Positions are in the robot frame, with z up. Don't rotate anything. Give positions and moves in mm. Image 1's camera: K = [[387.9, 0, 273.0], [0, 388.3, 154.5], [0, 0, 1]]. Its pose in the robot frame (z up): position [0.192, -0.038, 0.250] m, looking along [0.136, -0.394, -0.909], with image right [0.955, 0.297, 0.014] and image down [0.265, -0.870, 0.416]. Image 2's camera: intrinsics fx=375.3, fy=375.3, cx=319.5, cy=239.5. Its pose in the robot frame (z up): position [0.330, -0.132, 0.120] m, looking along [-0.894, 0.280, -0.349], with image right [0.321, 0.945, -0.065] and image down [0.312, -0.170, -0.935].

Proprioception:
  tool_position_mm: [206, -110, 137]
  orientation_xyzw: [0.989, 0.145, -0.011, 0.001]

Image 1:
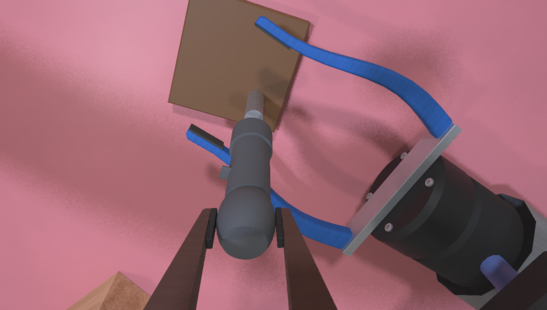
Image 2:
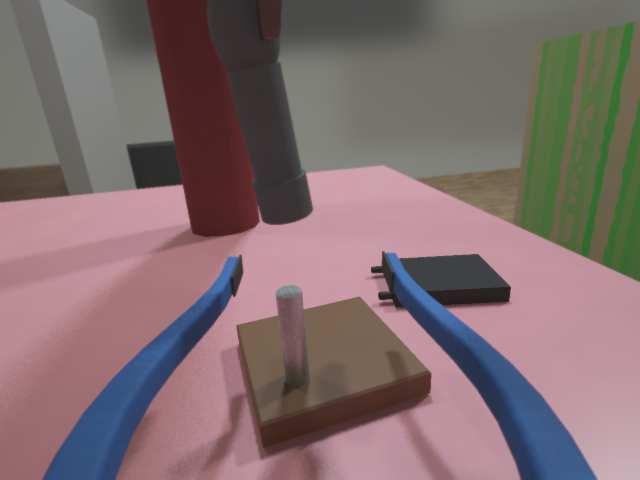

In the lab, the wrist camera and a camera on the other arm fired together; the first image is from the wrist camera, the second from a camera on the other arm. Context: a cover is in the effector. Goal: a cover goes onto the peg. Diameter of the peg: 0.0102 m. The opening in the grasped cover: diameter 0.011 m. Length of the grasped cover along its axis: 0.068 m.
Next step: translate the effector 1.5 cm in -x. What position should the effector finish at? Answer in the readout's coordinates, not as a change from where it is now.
[191, -110, 137]
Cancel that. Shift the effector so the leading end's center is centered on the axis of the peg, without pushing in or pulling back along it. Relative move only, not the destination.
[1, -3, 0]
